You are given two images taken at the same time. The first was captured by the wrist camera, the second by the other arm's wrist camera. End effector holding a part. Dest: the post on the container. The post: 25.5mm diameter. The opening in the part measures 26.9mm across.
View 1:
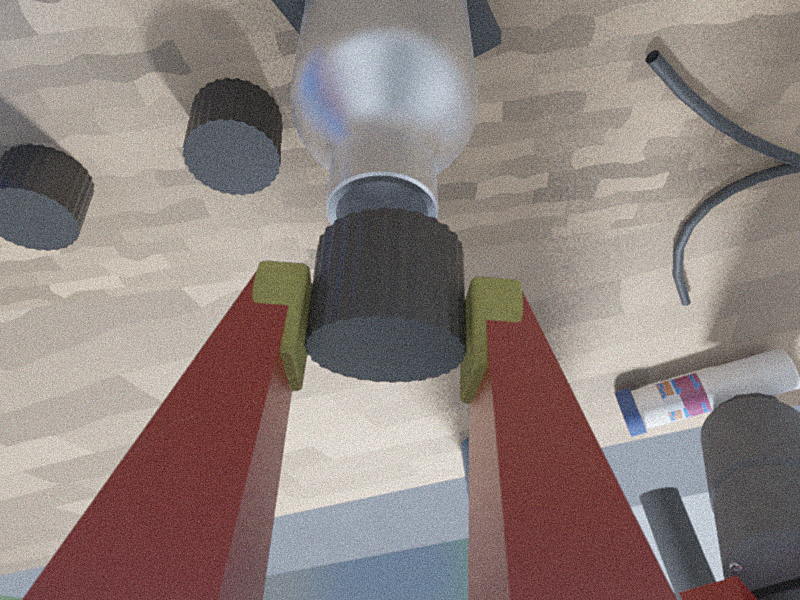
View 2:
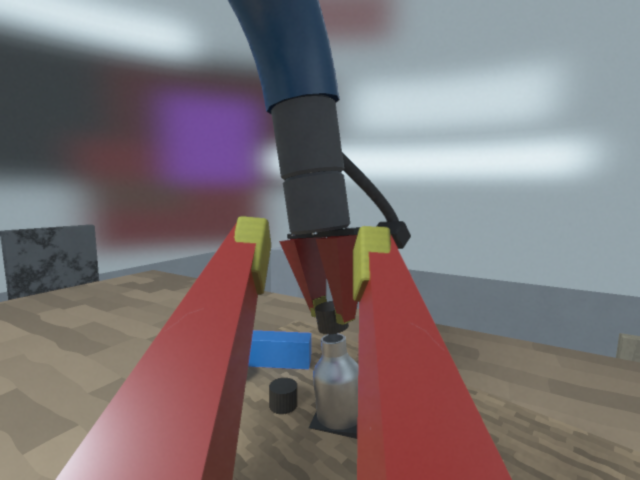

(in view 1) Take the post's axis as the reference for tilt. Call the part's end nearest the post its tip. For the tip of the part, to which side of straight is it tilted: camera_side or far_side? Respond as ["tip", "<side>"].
["tip", "camera_side"]
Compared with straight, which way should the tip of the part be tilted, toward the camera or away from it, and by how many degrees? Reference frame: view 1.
Away from the camera, 4°
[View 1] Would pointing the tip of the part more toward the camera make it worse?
Yes
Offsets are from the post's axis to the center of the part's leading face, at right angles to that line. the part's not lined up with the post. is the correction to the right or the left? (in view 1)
to the left
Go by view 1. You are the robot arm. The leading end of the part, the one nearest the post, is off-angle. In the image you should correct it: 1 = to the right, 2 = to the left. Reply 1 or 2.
2
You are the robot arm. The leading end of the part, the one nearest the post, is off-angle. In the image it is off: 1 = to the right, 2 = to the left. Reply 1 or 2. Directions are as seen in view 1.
1
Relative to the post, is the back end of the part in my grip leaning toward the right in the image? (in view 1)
No
